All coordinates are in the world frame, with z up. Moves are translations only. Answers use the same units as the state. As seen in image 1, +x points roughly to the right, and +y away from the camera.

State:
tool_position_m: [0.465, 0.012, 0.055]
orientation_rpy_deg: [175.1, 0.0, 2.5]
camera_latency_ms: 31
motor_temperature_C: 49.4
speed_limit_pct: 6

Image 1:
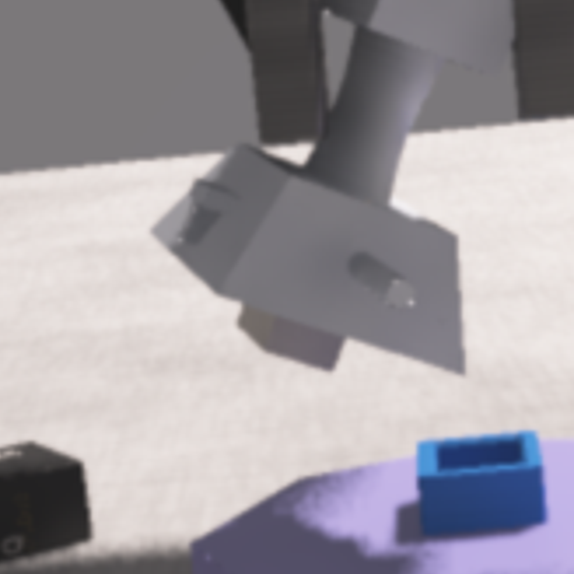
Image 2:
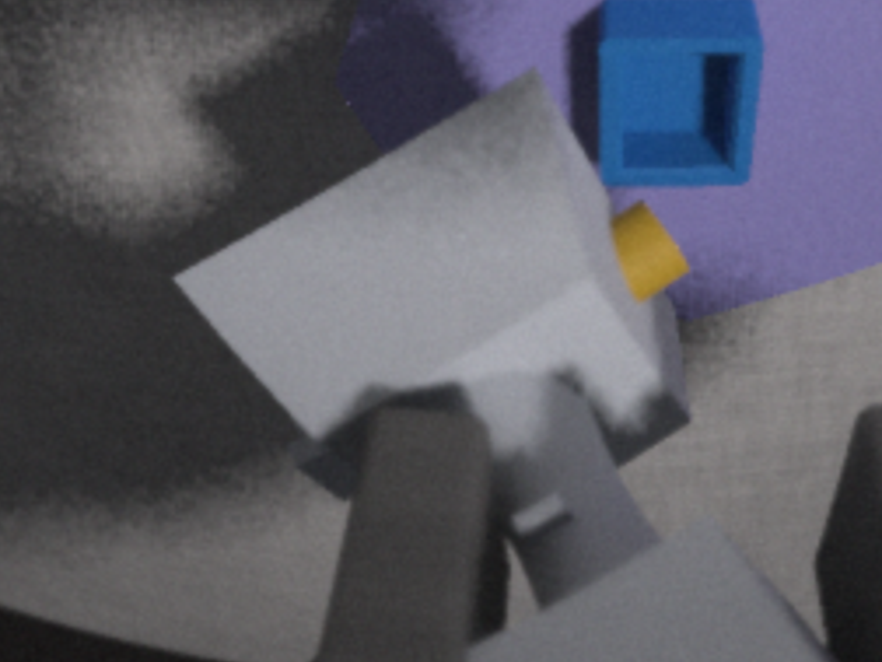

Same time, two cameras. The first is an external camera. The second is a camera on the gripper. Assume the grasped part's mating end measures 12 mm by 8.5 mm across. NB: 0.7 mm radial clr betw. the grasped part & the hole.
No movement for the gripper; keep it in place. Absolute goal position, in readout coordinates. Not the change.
[0.465, 0.012, 0.055]
